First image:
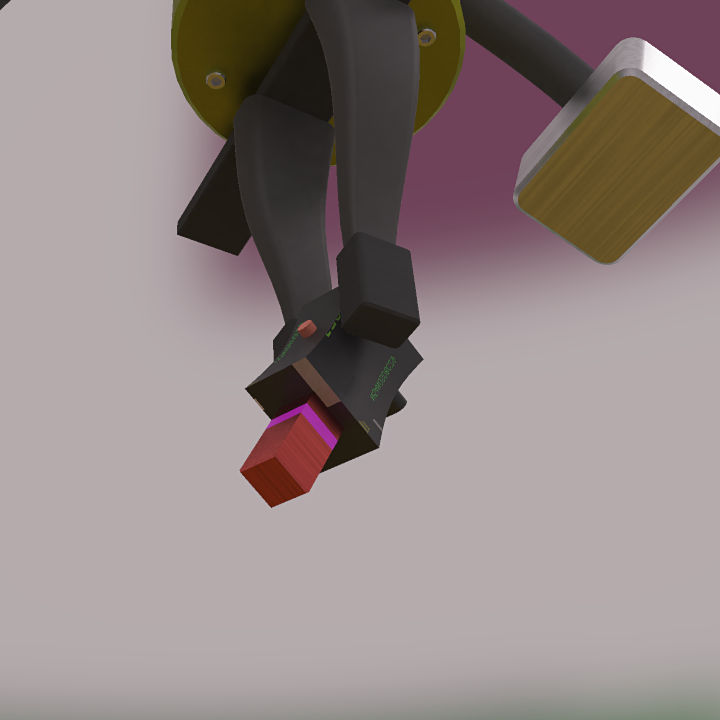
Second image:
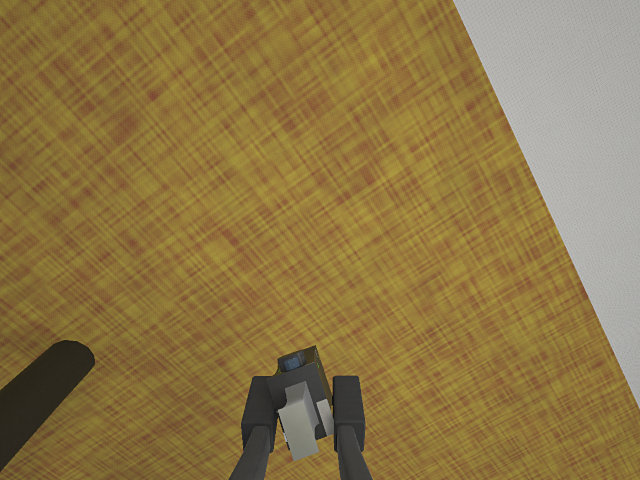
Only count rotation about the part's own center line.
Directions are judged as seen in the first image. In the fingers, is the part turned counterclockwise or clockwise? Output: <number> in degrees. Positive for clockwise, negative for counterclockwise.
19.0

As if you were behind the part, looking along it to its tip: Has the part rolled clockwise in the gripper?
no
